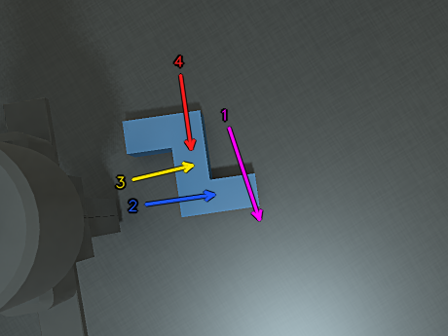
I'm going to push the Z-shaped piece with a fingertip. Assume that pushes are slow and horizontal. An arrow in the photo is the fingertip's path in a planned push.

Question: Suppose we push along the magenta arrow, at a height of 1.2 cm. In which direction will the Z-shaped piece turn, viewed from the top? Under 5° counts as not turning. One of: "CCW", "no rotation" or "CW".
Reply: CW
